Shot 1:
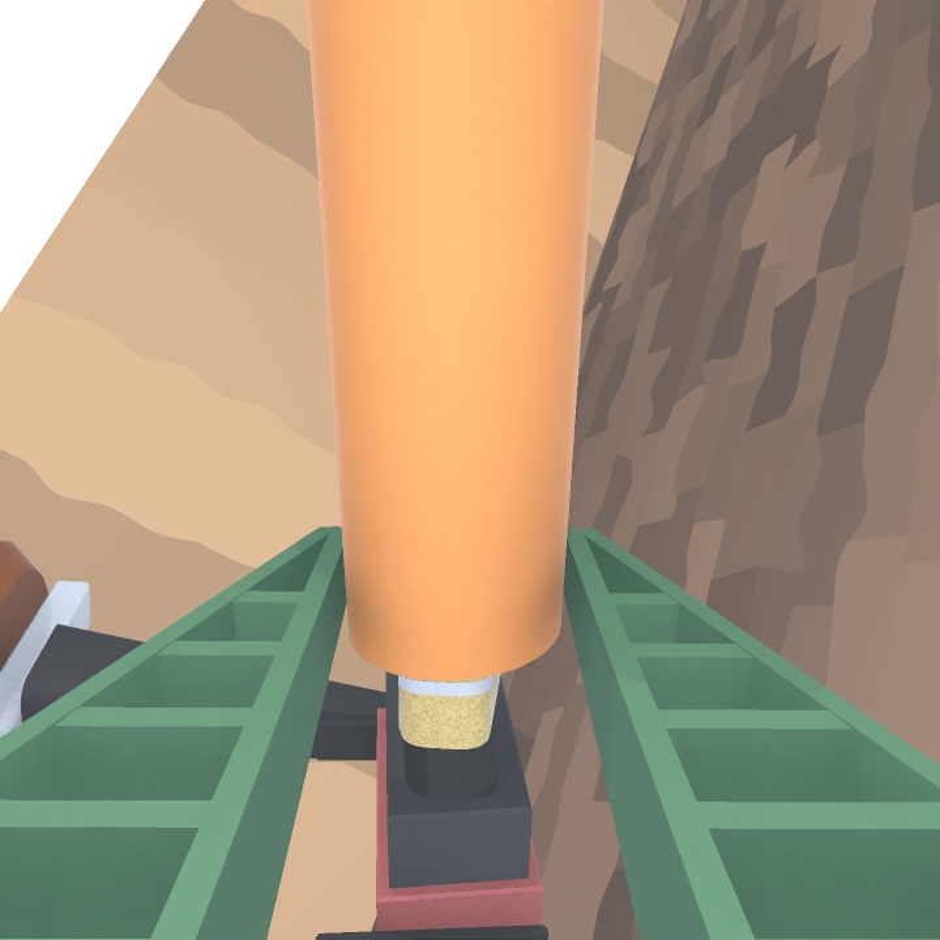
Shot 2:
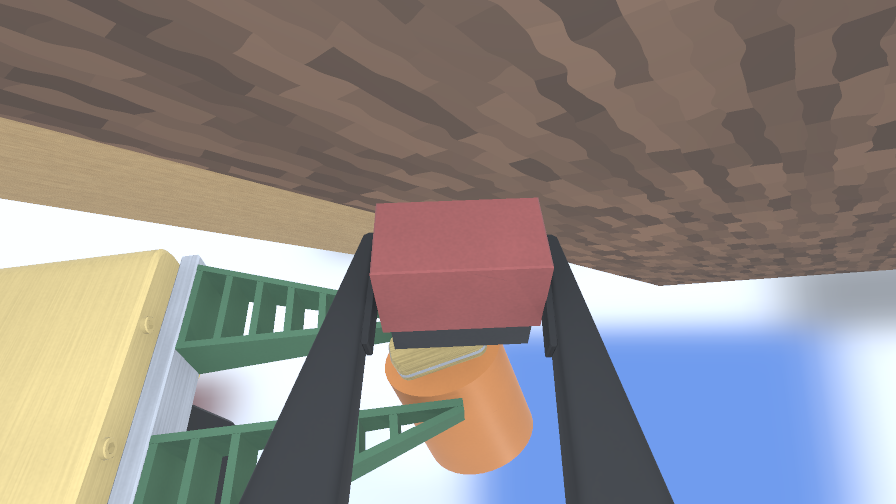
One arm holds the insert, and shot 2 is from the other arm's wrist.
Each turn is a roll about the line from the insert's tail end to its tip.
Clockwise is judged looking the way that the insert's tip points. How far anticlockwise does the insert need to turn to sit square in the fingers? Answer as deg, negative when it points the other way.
7
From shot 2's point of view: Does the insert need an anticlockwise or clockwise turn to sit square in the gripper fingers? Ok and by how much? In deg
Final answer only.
Clockwise, 7°
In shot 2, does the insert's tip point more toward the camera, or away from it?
Toward
